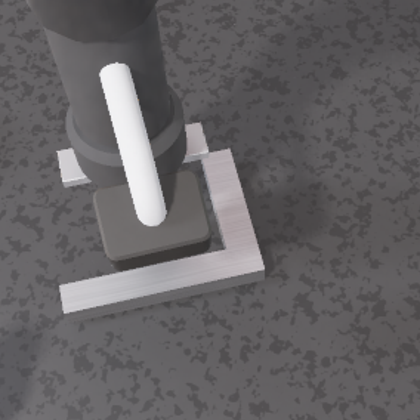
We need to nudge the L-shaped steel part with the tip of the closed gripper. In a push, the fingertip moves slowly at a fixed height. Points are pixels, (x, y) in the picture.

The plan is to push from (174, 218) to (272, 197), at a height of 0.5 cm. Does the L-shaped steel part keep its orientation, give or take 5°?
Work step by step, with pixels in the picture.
In the picture, it goes mostly right.
The center of mass is at (188, 252).
The push's line passes above the center of mass.
Pushing right, above the center of mass, turns it clockwise.
Answer: No
